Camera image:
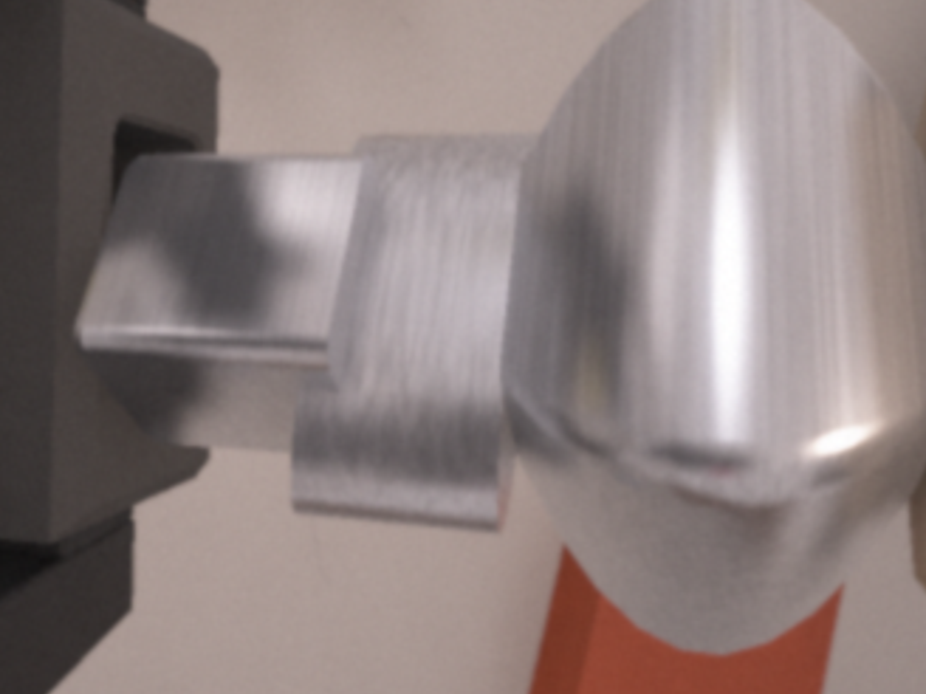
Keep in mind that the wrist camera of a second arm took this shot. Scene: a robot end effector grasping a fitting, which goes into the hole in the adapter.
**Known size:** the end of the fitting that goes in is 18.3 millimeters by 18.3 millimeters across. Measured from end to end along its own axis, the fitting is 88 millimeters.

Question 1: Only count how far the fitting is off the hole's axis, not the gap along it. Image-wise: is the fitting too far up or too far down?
Too far down
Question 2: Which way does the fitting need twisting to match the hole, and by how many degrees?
Counterclockwise, 32°
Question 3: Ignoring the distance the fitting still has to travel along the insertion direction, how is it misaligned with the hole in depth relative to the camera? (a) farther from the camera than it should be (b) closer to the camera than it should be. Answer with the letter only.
b
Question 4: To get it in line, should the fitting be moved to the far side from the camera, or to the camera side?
To the far side from the camera, 4.5 mm.
